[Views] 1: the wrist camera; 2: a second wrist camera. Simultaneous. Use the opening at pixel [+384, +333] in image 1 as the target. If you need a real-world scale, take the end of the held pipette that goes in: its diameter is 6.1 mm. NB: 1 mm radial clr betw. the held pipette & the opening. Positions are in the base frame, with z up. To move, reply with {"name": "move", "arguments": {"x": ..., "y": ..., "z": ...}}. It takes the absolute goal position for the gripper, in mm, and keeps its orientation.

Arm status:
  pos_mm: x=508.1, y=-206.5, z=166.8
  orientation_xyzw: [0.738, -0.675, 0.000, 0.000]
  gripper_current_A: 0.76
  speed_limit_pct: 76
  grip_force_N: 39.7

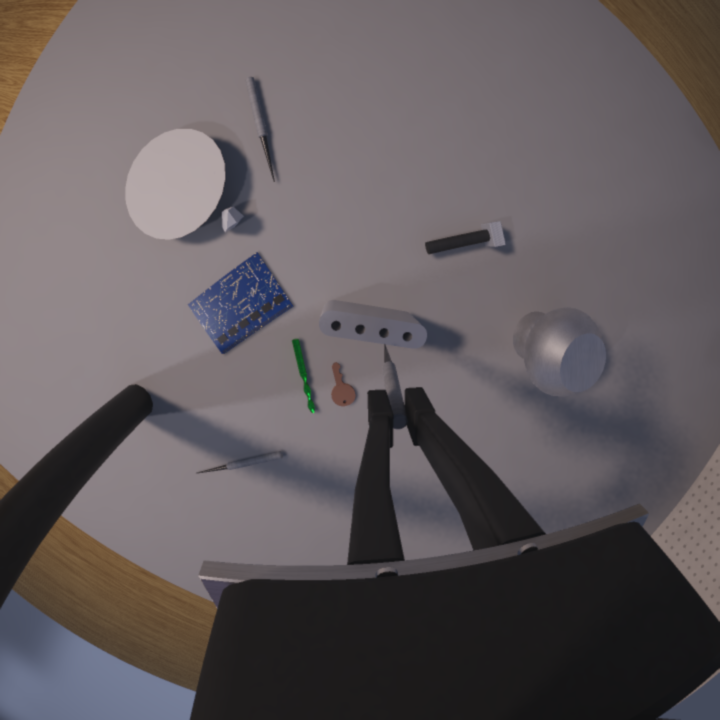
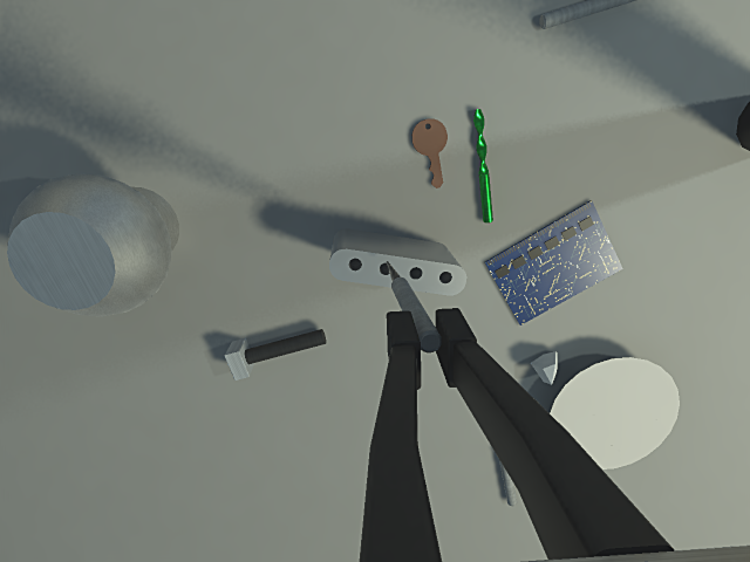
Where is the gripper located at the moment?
x=508.1, y=-206.5, z=166.8
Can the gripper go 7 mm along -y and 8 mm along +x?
{"name": "move", "arguments": {"x": 516.1, "y": -213.5, "z": 166.8}}
